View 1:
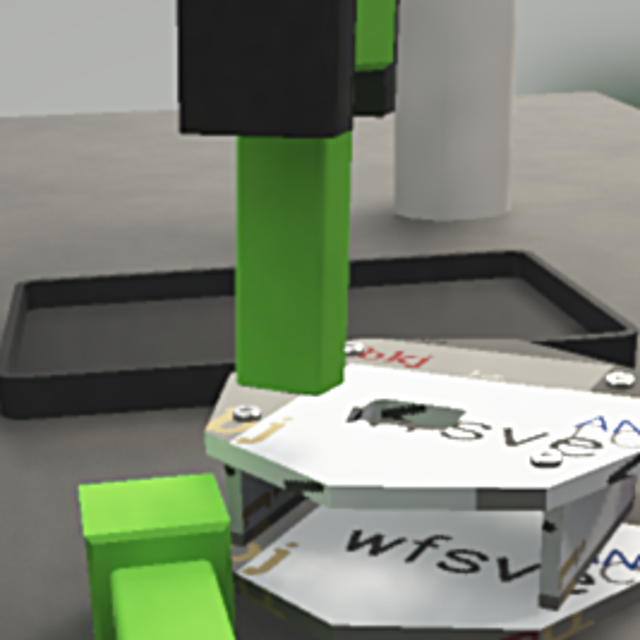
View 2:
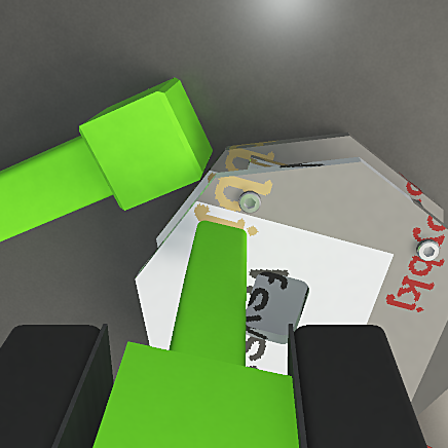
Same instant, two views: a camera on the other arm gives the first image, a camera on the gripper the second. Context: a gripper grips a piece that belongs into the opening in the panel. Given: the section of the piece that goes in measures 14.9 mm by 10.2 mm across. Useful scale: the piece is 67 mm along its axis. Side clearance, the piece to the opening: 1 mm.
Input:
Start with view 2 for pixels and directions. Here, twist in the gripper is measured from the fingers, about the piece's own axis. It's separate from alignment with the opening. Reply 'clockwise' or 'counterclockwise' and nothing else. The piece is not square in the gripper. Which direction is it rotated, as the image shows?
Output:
clockwise
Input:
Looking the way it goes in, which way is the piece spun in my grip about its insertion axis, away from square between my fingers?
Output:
Clockwise
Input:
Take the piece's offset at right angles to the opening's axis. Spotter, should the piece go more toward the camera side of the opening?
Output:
No
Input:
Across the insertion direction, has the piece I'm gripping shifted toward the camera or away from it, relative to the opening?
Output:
It has shifted toward the camera.
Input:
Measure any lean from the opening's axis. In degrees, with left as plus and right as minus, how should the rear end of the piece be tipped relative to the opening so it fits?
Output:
+3°
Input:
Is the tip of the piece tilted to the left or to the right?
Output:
The tip is tilted to the left.
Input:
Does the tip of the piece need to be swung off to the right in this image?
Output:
Yes.
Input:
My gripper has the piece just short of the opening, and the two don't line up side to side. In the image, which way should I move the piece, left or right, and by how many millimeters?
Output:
Right, 14.0 mm
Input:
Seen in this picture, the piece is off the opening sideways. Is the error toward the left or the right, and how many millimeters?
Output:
Toward the left, 14.0 mm
